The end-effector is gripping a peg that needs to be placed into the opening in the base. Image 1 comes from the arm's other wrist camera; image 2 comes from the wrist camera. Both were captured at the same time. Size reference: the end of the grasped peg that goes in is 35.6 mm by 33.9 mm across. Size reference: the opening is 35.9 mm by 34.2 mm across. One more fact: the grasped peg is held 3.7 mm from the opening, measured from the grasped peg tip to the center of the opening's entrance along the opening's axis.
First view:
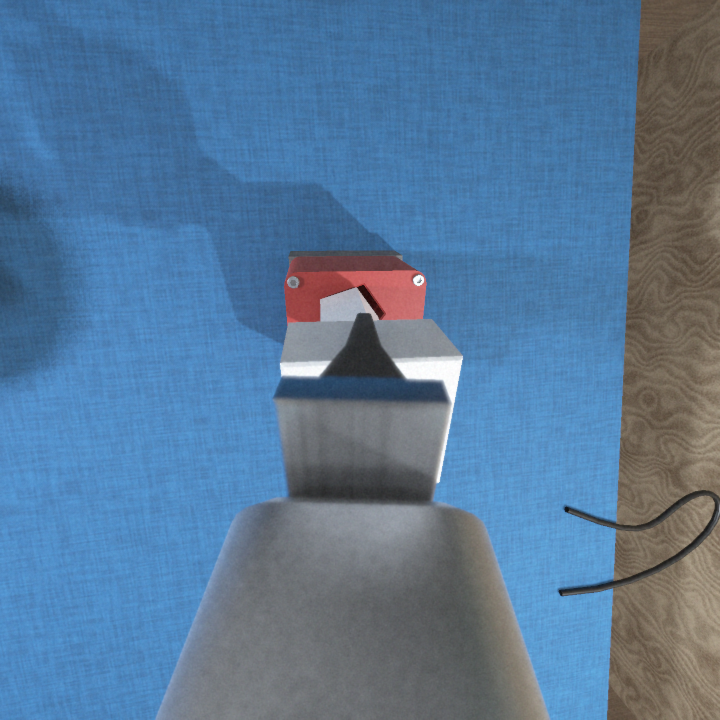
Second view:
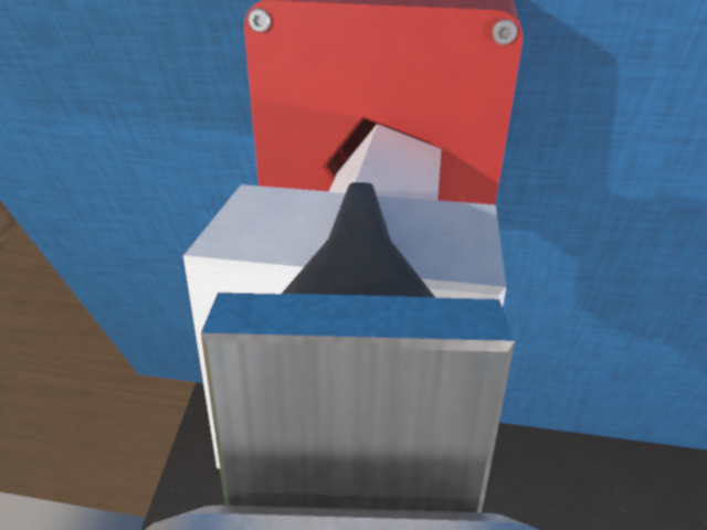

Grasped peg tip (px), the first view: [346, 316]
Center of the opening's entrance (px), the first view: [353, 314]
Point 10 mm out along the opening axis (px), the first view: [356, 320]
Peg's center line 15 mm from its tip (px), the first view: [348, 326]
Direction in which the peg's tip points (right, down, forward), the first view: [-0.11, -0.47, 0.87]
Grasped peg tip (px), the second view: [392, 177]
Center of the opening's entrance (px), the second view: [379, 171]
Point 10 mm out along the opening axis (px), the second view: [375, 184]
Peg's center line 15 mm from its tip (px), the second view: [387, 195]
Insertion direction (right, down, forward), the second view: [0.18, -0.55, 0.82]
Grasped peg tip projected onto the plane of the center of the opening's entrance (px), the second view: [393, 172]
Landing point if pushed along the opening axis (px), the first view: [345, 314]
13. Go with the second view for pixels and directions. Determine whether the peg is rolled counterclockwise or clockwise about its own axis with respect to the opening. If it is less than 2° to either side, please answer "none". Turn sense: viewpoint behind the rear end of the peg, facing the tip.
none
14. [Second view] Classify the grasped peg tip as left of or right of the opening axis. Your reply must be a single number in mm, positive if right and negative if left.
4.8
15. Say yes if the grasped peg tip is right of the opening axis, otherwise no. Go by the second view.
Yes
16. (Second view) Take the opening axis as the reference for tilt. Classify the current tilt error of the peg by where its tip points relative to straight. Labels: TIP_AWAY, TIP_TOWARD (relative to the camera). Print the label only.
TIP_AWAY
